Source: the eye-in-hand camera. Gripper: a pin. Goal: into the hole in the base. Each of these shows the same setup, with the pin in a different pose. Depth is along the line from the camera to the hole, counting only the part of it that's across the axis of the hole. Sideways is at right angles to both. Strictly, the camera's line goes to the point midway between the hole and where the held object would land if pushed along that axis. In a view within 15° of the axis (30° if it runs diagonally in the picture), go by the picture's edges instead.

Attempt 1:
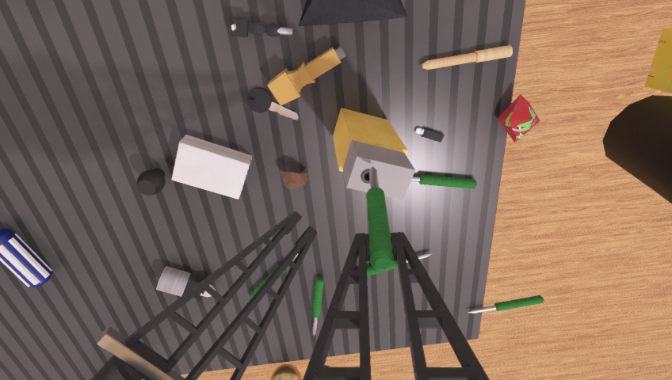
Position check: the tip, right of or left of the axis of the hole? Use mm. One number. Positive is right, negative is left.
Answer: 4.7
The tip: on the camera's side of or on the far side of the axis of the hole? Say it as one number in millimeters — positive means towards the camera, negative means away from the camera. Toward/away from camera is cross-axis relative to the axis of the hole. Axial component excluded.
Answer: 6.8
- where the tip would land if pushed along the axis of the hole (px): (372, 165)
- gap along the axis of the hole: 1.4 mm

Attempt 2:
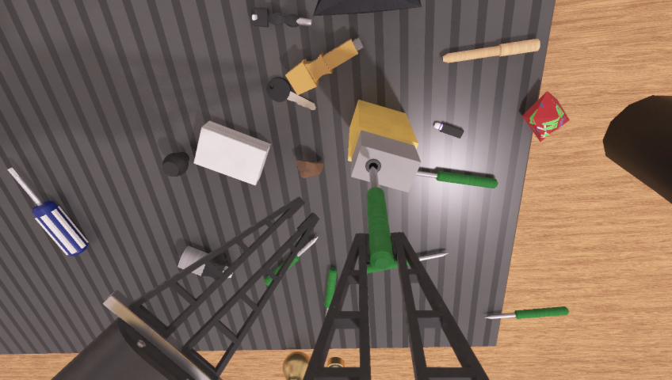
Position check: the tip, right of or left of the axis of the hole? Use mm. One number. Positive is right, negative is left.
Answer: -0.4
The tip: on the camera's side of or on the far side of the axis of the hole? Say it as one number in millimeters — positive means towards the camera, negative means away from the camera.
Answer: 2.2
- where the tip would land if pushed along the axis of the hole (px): (372, 163)
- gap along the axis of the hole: 4.6 mm
